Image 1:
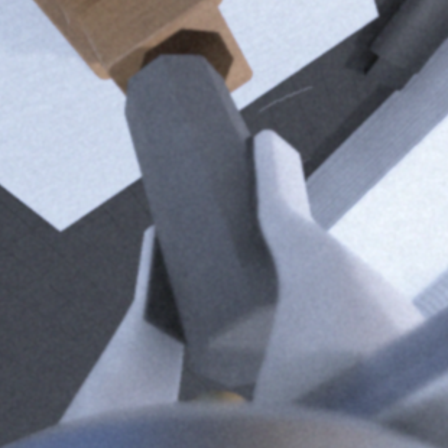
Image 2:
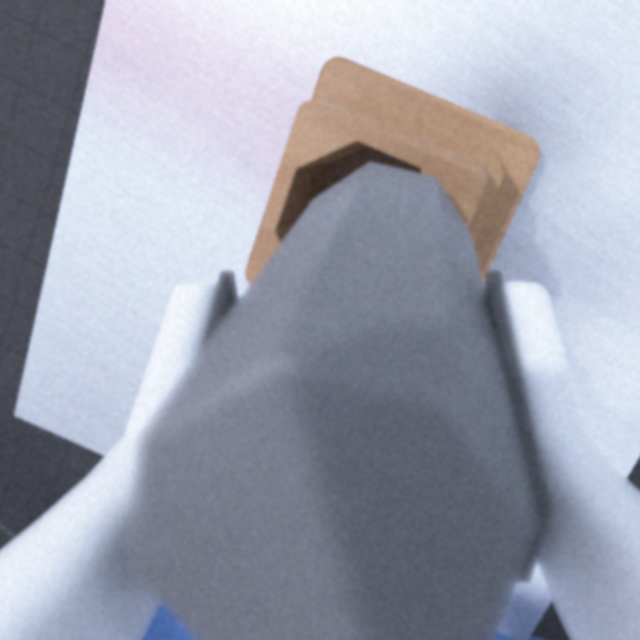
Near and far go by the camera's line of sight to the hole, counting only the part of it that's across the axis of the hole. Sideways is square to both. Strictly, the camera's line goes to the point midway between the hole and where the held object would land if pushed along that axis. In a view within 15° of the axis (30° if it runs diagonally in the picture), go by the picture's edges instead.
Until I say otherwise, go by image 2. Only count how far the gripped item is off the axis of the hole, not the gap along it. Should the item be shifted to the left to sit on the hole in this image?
Yes
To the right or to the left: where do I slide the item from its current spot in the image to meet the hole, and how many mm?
To the left, 4.0 mm
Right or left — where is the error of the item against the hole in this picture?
Right
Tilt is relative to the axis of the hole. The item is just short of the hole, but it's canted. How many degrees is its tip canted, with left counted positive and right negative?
+5.8°
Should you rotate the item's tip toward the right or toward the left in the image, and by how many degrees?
Toward the right, 5.8°
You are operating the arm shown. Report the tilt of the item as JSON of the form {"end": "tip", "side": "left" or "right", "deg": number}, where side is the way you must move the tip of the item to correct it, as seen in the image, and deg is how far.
{"end": "tip", "side": "right", "deg": 5.8}
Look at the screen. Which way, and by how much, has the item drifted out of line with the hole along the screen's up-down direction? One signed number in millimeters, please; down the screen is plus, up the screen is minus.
+1.5 mm
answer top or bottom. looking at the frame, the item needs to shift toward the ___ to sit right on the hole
top
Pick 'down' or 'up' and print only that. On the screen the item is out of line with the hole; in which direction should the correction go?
up
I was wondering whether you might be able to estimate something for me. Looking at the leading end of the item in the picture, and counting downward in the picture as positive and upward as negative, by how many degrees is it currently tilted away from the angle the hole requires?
-6.1°
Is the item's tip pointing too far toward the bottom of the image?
No
